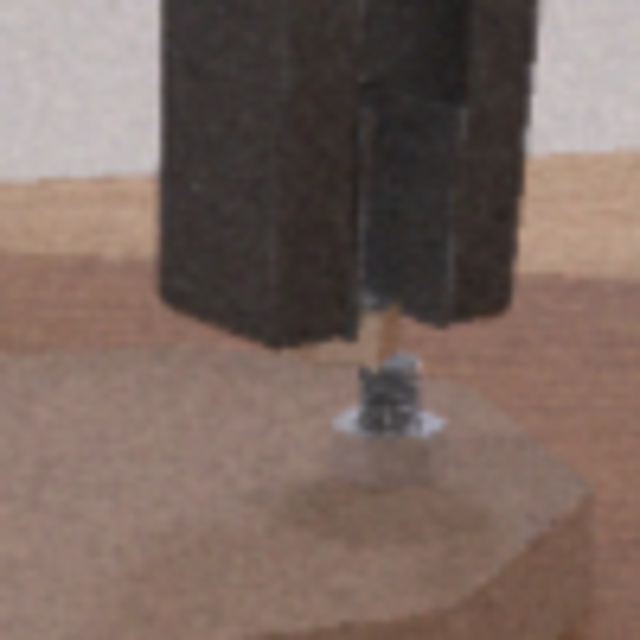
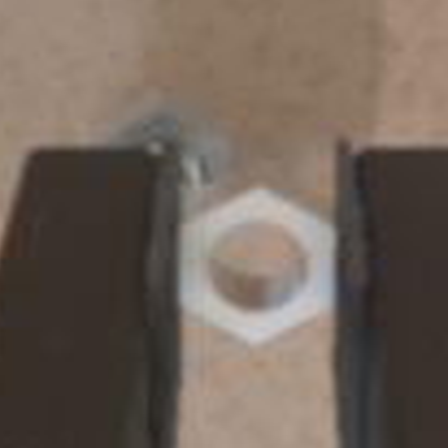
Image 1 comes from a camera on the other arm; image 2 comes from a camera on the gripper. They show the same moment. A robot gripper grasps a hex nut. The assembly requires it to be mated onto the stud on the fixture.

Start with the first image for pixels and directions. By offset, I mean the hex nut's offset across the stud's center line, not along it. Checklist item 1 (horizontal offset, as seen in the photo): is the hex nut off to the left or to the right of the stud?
Left
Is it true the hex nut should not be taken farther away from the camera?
No
